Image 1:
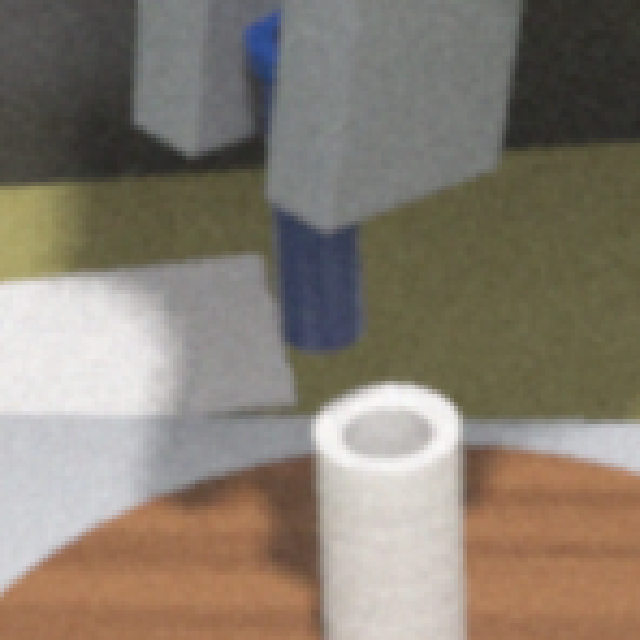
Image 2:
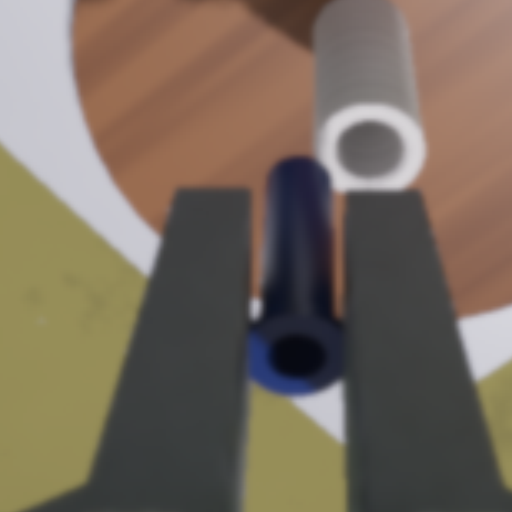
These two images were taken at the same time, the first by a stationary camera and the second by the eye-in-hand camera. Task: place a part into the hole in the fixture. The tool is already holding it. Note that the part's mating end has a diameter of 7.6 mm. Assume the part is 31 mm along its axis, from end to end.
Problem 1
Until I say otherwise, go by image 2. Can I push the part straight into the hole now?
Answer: No. Shift the part 8.0 mm right. Then push it straight in.
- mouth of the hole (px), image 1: [387, 428]
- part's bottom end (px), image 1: [321, 327]
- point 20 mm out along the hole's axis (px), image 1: [379, 242]
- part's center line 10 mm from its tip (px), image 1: [316, 234]
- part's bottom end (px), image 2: [299, 183]
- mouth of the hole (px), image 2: [369, 152]
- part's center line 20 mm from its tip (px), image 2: [297, 290]
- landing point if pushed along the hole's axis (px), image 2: [299, 151]
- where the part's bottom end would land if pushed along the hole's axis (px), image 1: [324, 390]
